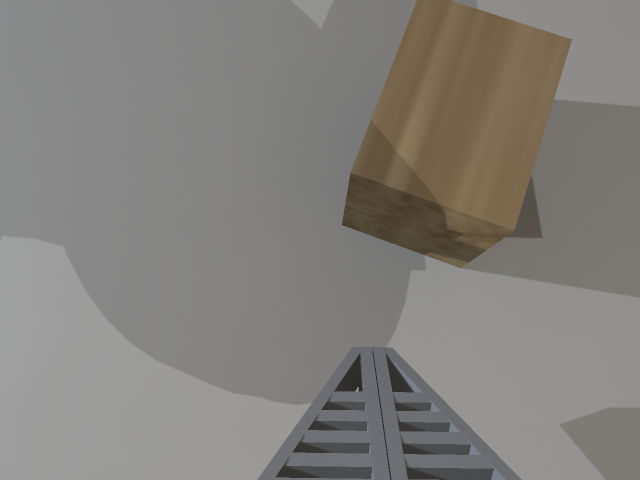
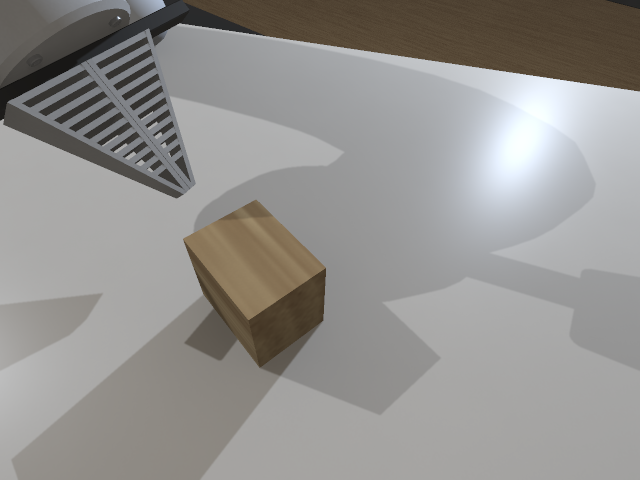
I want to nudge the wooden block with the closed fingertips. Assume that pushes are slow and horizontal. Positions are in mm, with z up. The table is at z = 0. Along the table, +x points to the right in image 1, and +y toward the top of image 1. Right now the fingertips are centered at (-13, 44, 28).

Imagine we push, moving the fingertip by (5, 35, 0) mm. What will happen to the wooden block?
It slides, and turns clockwise by about 5° (seen from above).

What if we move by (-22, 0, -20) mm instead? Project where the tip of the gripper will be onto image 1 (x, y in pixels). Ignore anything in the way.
(267, 364)

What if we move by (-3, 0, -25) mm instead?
(346, 364)
